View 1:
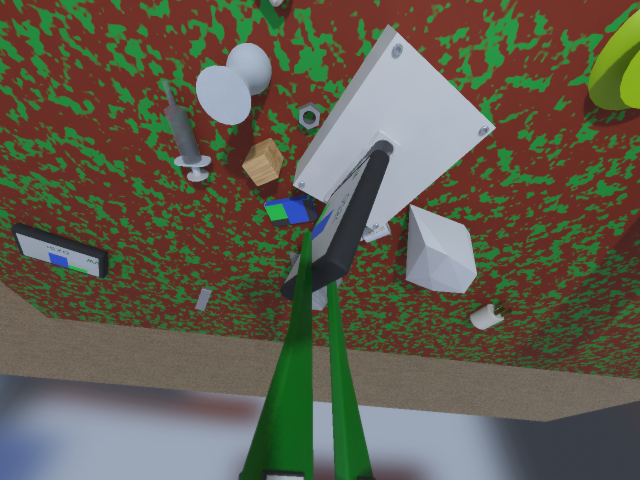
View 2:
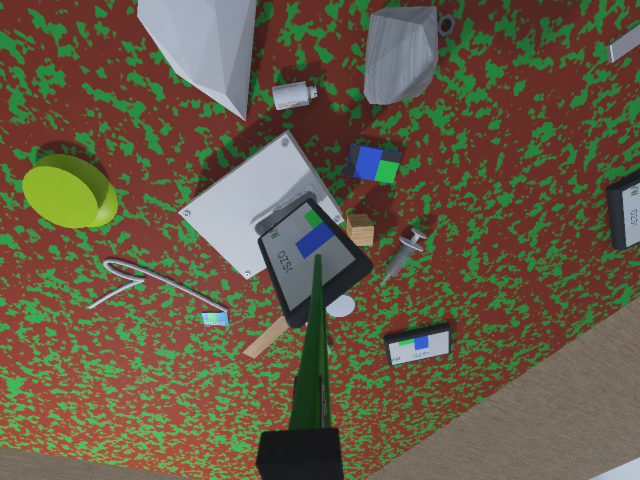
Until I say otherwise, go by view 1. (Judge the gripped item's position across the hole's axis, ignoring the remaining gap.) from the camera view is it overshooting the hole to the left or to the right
to the left
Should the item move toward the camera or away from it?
away
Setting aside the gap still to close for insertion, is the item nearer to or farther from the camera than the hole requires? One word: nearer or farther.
nearer
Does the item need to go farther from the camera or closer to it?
Farther from the camera, by 3 mm.
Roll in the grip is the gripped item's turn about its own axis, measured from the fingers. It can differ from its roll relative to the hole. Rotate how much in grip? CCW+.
-29°
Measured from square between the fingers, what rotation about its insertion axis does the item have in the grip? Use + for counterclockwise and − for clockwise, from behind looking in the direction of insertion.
29°
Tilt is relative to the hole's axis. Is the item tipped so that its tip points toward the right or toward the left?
Its tip points toward the right.
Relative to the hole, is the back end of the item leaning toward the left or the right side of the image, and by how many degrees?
Toward the left side, 19 degrees
